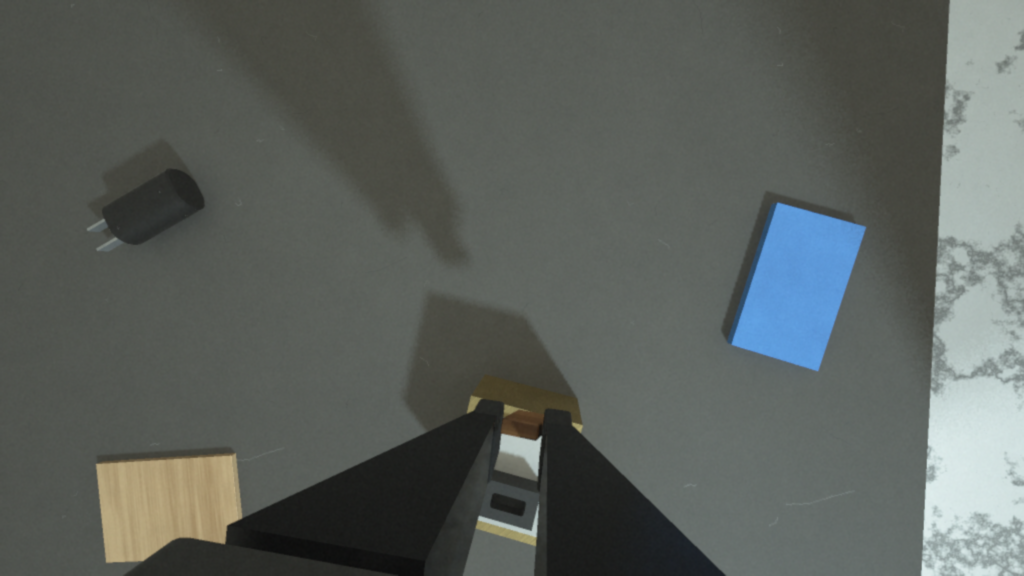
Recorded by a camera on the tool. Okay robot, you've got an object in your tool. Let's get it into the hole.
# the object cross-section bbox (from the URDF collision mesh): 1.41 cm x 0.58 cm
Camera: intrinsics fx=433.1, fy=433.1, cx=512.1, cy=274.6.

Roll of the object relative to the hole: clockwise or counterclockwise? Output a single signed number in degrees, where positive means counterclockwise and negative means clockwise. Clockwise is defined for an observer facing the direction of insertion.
7
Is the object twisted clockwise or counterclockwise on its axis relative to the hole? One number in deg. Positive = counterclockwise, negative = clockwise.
7
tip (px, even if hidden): (533, 419)
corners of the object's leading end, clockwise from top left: (518, 410), (549, 416), (547, 428), (517, 422)
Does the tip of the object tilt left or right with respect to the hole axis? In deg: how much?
11° right
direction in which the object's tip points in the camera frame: [0.25, 0.17, 0.95]
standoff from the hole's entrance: 0.0041 m
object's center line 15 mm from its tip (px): (525, 425)
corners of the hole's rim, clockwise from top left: (492, 492), (526, 501), (523, 517), (489, 507)
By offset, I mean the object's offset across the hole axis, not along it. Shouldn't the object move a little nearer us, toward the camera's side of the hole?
No
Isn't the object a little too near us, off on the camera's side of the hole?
Yes
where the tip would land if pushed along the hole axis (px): (533, 416)
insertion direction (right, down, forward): [0.09, -0.01, 1.00]
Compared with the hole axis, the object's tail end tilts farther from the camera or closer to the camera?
closer
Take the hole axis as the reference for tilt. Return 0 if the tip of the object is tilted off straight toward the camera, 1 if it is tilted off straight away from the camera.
1
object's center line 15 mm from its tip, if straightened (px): (531, 432)
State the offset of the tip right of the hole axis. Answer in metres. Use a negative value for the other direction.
0.0045
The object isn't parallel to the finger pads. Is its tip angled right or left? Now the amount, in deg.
10° right
